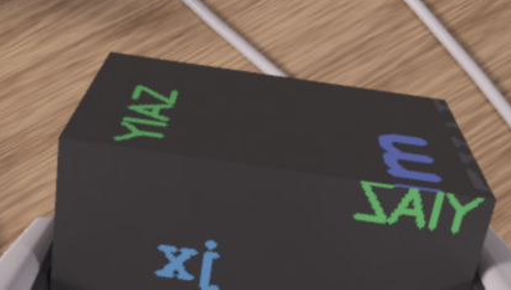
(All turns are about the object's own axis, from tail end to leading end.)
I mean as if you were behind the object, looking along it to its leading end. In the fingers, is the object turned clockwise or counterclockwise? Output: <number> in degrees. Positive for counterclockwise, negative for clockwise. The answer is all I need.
-9.2

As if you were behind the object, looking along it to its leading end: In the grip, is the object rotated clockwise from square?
yes

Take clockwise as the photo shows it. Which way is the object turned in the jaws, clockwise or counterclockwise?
clockwise
